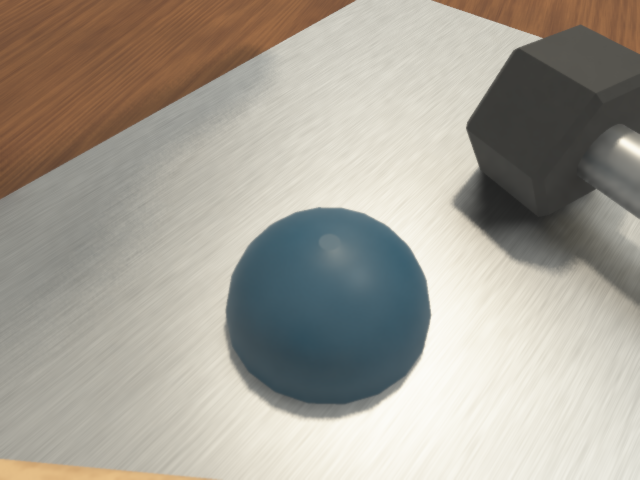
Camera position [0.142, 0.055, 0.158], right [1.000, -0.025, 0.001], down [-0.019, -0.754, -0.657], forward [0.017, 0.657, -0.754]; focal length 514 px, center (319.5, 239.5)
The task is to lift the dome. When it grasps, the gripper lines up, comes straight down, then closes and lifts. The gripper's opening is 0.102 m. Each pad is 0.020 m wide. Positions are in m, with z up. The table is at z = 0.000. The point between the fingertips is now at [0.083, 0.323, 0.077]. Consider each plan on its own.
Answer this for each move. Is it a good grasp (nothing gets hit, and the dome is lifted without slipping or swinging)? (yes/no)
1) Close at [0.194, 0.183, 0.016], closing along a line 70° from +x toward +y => no
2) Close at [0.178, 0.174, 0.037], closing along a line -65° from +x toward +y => no
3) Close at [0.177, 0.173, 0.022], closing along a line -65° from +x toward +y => no
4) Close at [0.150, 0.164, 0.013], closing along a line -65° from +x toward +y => yes
